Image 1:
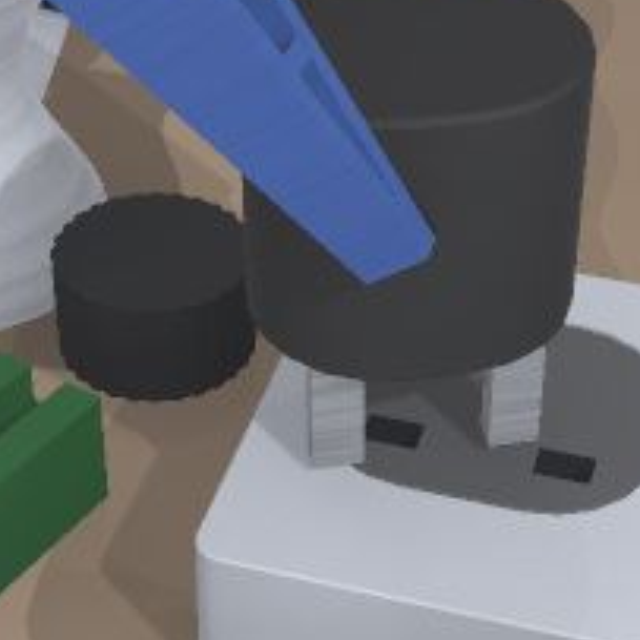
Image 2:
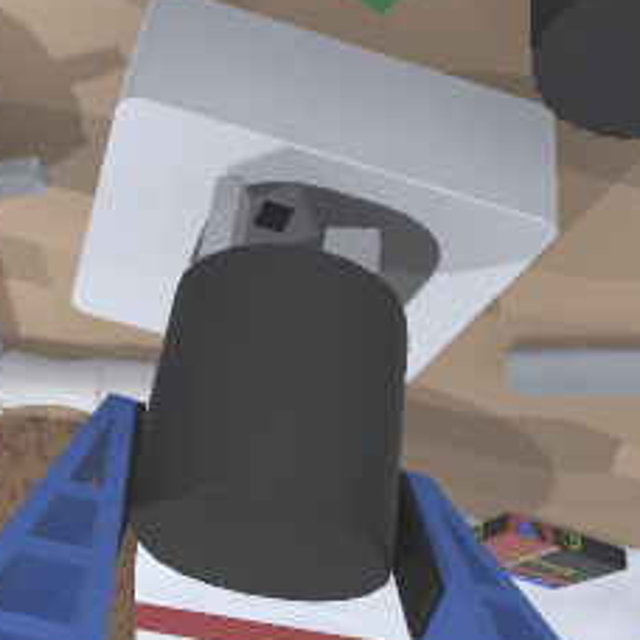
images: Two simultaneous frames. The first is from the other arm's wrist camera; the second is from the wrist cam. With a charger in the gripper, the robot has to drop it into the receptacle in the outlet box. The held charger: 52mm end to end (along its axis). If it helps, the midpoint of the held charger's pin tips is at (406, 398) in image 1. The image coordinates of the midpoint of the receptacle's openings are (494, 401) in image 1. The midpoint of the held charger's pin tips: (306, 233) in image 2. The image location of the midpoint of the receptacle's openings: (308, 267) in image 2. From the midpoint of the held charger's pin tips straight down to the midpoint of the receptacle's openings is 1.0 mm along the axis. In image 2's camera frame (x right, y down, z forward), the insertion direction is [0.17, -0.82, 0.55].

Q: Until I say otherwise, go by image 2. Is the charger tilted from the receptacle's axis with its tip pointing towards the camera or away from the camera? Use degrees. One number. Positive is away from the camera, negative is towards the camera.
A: 1
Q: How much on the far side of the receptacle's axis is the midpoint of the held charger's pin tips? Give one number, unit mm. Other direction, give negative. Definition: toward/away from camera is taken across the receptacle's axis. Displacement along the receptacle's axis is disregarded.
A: -11.3
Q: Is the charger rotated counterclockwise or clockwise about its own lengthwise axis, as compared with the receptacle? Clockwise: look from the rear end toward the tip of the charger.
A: counterclockwise
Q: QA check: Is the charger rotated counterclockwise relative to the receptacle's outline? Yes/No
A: Yes
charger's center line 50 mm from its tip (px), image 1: (415, 51)
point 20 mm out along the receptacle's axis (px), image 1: (506, 276)
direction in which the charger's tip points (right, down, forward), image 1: [-0.01, 0.75, 0.66]
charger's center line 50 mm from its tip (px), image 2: (259, 540)
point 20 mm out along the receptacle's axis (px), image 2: (293, 372)
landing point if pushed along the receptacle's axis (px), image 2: (307, 228)
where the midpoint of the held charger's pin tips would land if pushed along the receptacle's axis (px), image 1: (406, 403)
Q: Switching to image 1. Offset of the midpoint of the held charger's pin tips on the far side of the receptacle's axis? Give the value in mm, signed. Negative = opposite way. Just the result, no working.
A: -1.8
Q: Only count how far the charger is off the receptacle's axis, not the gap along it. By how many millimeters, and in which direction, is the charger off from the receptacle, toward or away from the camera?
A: 1.8 mm toward the camera
